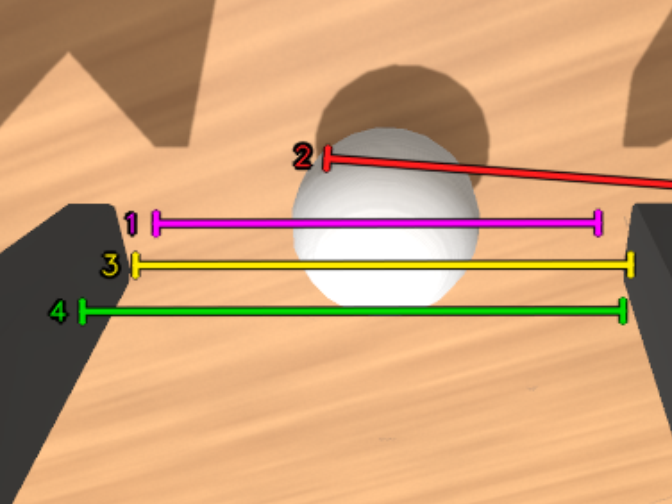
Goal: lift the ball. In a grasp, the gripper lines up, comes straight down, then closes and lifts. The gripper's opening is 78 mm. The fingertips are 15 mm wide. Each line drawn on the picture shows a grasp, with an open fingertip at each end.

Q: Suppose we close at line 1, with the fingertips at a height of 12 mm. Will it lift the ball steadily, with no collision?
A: Yes
